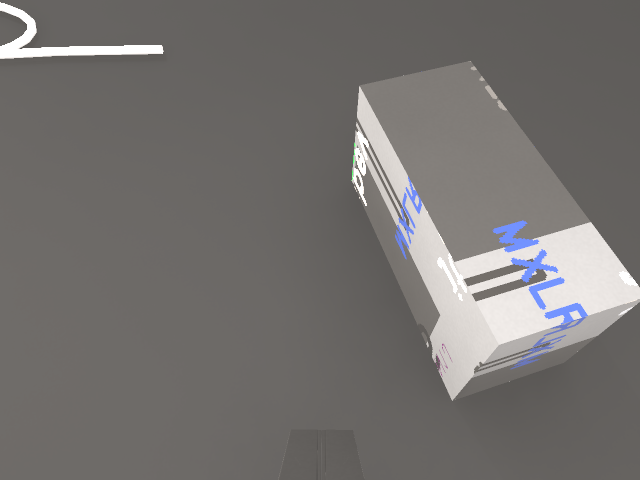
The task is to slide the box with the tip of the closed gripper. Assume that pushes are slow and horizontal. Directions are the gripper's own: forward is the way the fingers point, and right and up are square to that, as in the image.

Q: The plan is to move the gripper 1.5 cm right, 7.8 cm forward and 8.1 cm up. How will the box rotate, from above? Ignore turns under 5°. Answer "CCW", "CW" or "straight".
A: CW

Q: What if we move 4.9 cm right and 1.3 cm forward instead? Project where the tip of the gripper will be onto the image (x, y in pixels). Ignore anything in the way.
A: (513, 419)

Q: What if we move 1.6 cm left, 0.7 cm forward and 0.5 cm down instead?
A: (256, 450)
